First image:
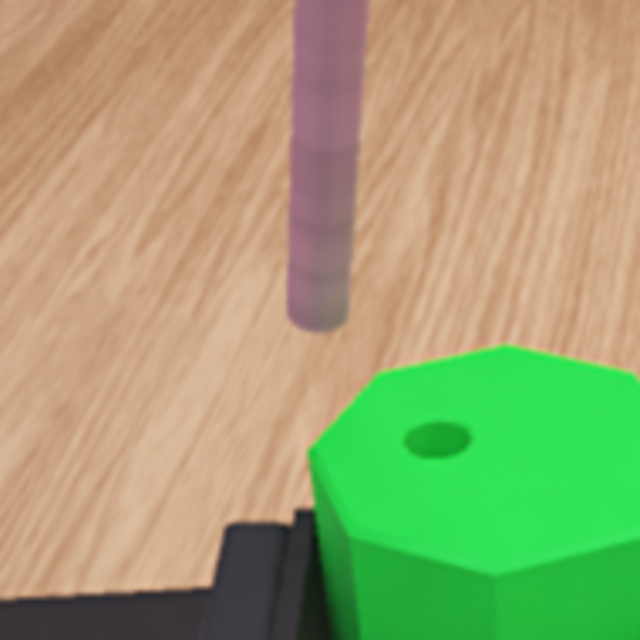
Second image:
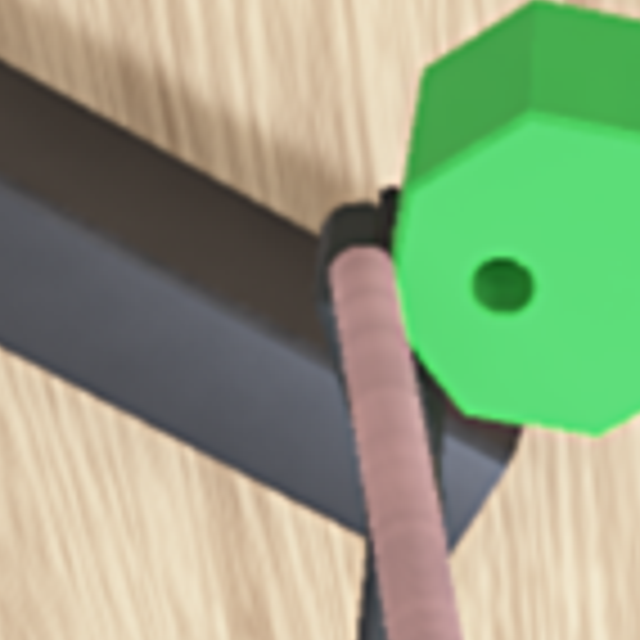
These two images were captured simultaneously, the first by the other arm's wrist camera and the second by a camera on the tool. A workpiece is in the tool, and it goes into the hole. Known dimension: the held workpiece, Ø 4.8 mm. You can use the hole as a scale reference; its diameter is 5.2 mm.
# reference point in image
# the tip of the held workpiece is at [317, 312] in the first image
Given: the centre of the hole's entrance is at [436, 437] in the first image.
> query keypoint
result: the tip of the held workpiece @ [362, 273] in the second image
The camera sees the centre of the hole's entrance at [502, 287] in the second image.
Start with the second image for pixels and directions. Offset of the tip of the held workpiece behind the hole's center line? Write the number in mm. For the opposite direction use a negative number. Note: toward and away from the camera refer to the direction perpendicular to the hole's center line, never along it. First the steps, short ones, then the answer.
The second image: tip at [362, 273], hole at [502, 287]
The first image: tip at [317, 312], hole at [436, 437]
Let g be the gap along the axis, d the offset away from the second image's camera, and s the offset to the right in the second image
s ≈ -10.8 mm
In the second image it looks -0.3 mm out along the axis: 0.51 g + 0.86 d + 0.05 s = -0.3
In the first image it looks 10.0 mm out along the axis: 0.82 g - 0.53 d - 0.23 s = 10.0
Solving: g = 6.8 mm, d = -3.7 mm
So: -3.7

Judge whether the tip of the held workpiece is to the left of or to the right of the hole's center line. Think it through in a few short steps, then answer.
Tip at [362, 273], hole at [502, 287]
Gap along the axis ≈ 6.8 mm
Pushed straight in, it lands at [369, 228]
Its miss has a component of 138.2 px to the left
Scale that way ≈ 12.79 px/mm
Offset = 138.2 / 12.79 = 10.8 mm
So: Left

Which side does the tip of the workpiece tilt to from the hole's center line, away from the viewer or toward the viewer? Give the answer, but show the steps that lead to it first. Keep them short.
Tip at [362, 273]
30 mm back along its center line: [409, 545]
If it were straight, that would be at [328, 507]
The difference has a component of 34.1 px away from the viewer
At about 12.18 px/mm, that's 34.1 / 12.18 = 2.8 mm
Its tail end leans asin(2.8 / 30) = 5° that way, so its tip points toward the viewer
So: Toward

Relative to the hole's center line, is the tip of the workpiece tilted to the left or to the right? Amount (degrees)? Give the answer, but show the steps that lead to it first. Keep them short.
Tip at [362, 273]
30 mm back along its center line: [409, 545]
If it were straight, that would be at [328, 507]
The difference has a component of 84.1 px to the right
At about 15.11 px/mm, that's 84.1 / 15.11 = 5.6 mm
Its tail end leans asin(5.6 / 30) = 11° that way, so its tip points to the left
So: Left, 11°
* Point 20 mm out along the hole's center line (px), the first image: [421, 198]
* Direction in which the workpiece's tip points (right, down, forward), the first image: [-0.15, 0.65, 0.75]
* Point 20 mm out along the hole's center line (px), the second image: [493, 429]
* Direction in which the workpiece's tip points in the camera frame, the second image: [-0.16, -0.76, 0.63]
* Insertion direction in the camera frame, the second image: [0.01, -0.69, 0.72]
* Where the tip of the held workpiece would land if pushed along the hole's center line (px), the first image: [326, 387]

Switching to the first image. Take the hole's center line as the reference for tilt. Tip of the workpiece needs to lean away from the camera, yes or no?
No

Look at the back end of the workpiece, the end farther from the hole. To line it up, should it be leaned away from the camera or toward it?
Away
